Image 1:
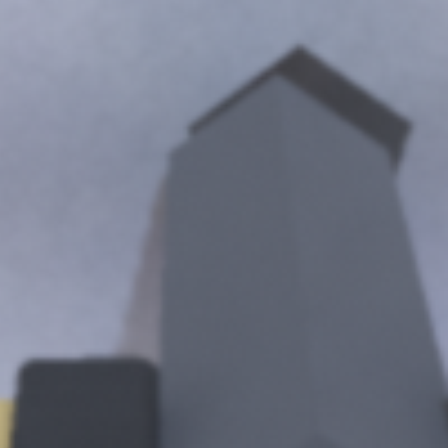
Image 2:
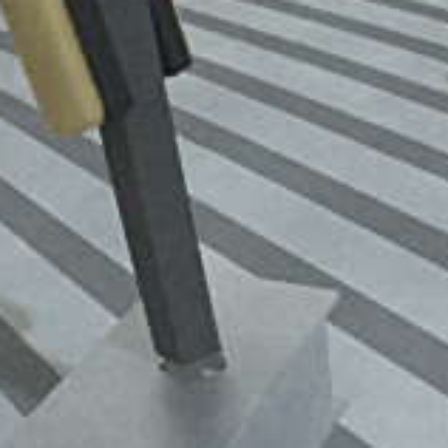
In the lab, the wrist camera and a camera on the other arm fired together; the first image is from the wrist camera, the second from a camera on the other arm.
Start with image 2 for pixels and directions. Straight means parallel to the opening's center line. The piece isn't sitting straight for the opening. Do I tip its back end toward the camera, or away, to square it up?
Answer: Toward
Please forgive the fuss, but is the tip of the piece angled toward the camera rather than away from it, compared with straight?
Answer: Yes
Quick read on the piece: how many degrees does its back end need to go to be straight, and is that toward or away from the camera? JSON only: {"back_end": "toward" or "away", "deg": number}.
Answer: {"back_end": "toward", "deg": 2.1}
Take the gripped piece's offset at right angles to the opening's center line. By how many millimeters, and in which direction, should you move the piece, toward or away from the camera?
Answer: 1.8 mm toward the camera
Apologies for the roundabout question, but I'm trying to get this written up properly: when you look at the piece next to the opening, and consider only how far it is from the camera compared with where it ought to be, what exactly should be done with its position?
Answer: Move it closer to the camera
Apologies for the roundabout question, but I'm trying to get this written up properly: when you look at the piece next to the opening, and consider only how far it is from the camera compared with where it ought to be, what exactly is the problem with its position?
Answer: It's too far from the camera
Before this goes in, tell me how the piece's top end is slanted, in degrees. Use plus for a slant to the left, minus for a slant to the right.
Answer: +2.7°
